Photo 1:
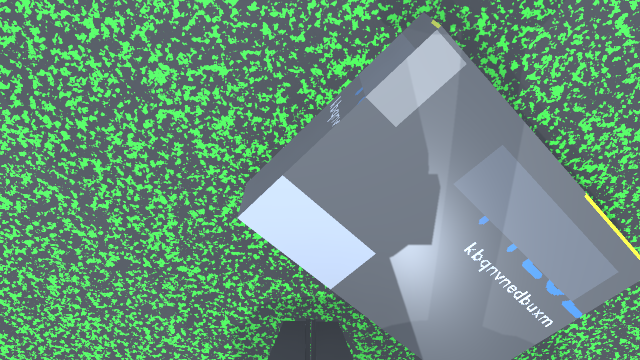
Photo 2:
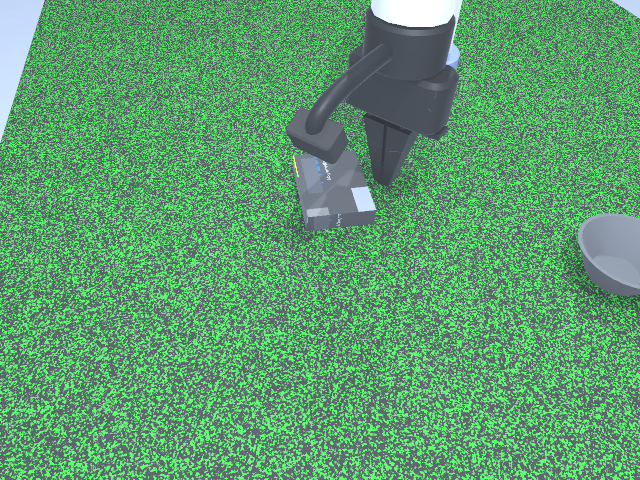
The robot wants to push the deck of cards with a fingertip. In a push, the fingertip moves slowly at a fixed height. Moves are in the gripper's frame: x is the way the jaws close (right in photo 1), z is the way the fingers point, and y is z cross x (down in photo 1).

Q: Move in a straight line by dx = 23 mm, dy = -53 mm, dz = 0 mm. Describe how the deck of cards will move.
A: It slides, and turns clockwise by about 35° (seen from above).
